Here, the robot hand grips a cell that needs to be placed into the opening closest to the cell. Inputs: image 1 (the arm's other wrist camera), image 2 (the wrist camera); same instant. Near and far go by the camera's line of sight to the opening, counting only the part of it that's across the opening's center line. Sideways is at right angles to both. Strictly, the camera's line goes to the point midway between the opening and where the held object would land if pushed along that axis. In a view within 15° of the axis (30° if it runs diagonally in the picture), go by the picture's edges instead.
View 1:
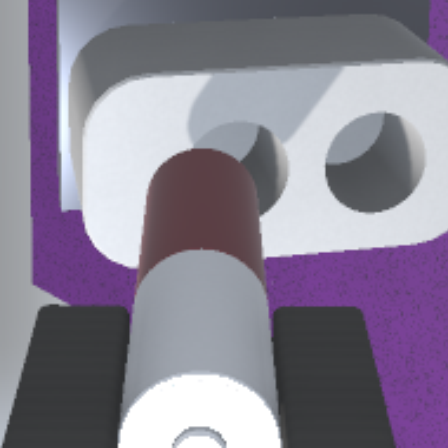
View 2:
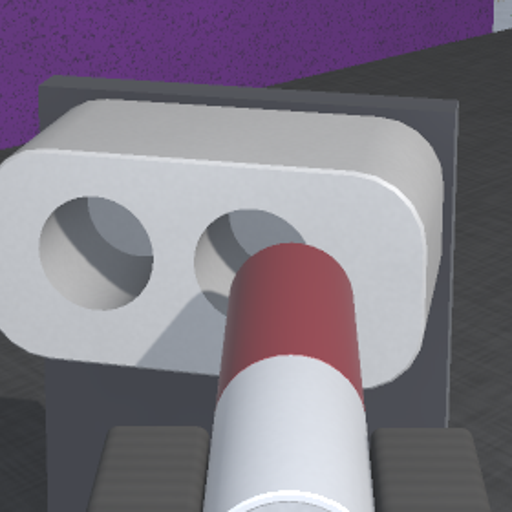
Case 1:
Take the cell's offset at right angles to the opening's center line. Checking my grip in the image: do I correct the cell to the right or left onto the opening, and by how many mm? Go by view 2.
Left, 6 mm
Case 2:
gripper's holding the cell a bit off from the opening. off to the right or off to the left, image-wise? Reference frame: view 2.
to the right
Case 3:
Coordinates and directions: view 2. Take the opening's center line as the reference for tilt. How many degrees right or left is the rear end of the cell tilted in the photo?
10° right.
